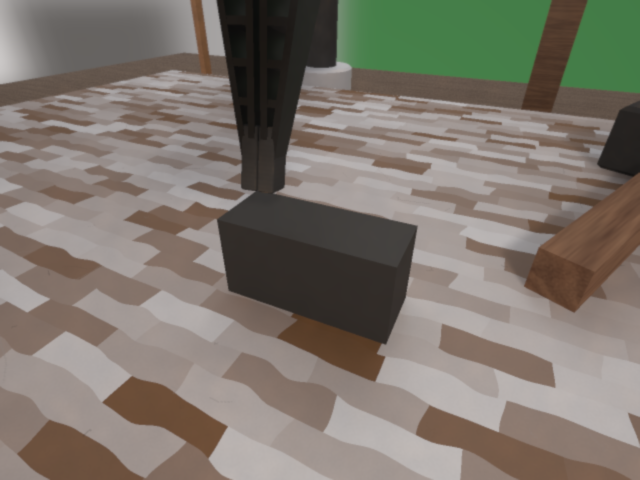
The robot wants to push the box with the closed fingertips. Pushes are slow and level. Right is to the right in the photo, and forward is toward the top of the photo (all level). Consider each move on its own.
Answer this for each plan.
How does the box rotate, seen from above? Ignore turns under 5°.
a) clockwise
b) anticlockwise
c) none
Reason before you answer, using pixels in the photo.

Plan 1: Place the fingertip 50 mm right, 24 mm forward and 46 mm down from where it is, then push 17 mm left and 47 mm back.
Center of mass: (316, 260)
Path: (379, 253) to (350, 324)
Looking along the push, its line passes 21 mm left of the center of mass.
Pushing on the left turns it clockwise.
Answer: a

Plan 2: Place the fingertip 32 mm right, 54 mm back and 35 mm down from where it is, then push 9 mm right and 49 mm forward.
Center of mass: (316, 260)
Path: (355, 373) to (368, 272)
Looking along the push, its line passes 22 mm right of the center of mass.
Pushing on the right turns it counterclockwise.
Answer: b

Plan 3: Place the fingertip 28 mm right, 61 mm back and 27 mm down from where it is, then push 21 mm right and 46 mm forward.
Center of mass: (316, 260)
Path: (346, 375) to (396, 272)
Looking along the push, its line passes 35 mm right of the center of mass.
Pushing on the right turns it counterclockwise.
Answer: b

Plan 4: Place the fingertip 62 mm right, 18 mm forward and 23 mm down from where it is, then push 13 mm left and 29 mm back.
Center of mass: (316, 260)
Path: (413, 217) to (393, 255)
Looking along the push, its line passes 32 mm left of the center of mass.
Pushing on the left turns it clockwise.
Answer: a

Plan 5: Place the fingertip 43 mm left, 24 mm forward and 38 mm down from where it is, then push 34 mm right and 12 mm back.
Center of mass: (316, 260)
Path: (185, 239) to (252, 254)
The line of the push goes through the center of mass.
That leaves almost no lever to turn it.
Answer: c

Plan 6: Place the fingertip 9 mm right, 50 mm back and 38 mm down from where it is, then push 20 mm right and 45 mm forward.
Center of mass: (316, 260)
Path: (283, 368) to (340, 278)
Looking along the push, its line passes 12 mm right of the center of mass.
Pushing on the right turns it counterclockwise.
Answer: b
